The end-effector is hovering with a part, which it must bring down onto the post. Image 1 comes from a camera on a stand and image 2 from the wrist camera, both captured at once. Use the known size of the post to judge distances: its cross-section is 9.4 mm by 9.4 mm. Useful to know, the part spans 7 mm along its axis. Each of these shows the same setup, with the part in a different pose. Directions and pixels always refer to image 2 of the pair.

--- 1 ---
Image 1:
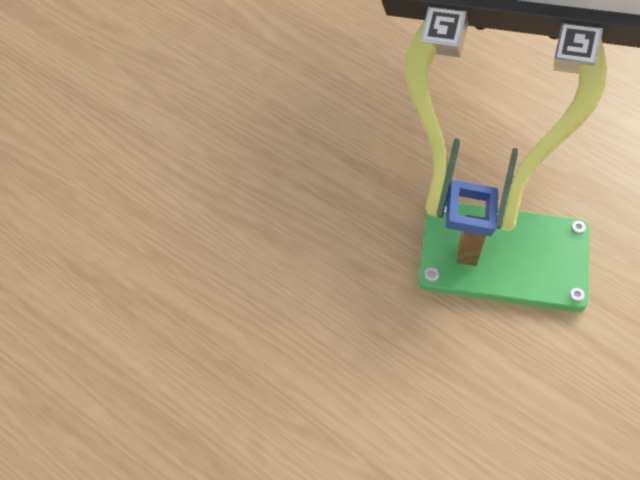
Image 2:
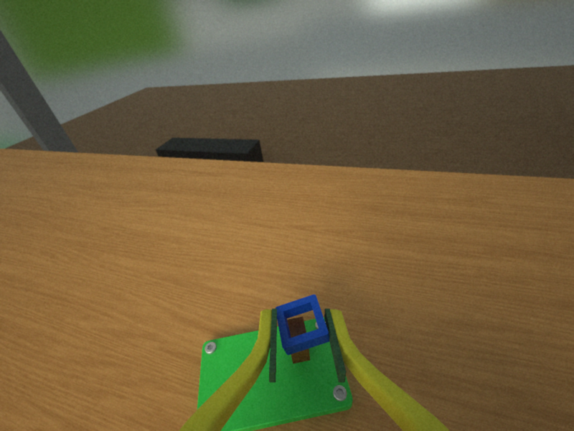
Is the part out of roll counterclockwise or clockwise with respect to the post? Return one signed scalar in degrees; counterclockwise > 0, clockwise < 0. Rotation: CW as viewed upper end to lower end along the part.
2
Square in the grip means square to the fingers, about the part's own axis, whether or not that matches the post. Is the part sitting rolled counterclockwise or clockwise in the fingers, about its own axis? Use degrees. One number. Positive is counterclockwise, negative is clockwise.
10
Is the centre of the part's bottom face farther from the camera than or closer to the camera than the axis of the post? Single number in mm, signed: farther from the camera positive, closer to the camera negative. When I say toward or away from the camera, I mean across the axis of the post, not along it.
-3.2
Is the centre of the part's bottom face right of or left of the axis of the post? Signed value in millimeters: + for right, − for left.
3.8
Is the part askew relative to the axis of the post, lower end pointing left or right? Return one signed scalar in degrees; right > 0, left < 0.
9
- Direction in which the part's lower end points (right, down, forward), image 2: [0.28, 0.75, 0.60]
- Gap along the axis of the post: 4.7 mm

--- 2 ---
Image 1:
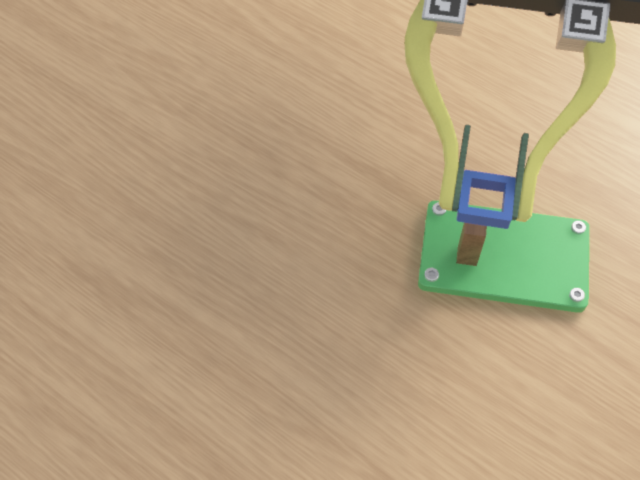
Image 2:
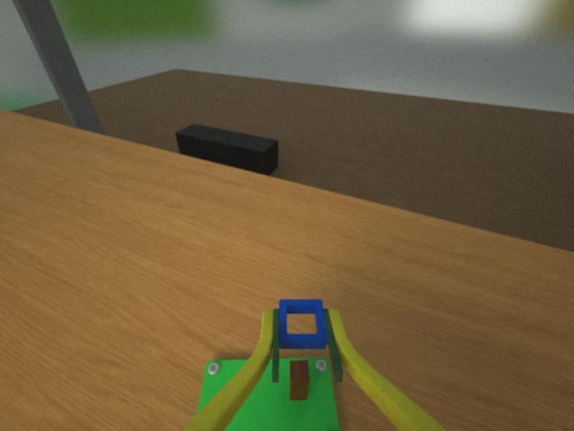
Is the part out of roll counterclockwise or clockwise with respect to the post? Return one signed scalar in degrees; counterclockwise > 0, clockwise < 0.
-1
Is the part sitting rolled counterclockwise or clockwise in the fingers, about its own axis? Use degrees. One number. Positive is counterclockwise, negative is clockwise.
0
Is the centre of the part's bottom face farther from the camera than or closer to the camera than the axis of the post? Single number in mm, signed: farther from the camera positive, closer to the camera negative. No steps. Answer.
6.9
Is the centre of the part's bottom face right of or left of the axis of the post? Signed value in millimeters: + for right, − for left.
-1.1
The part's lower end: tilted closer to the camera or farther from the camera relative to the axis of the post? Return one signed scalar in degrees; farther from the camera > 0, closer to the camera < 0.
0
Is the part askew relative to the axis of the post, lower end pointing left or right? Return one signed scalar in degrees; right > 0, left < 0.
0
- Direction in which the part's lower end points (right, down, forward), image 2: [0.00, 0.79, 0.62]
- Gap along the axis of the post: 28.6 mm
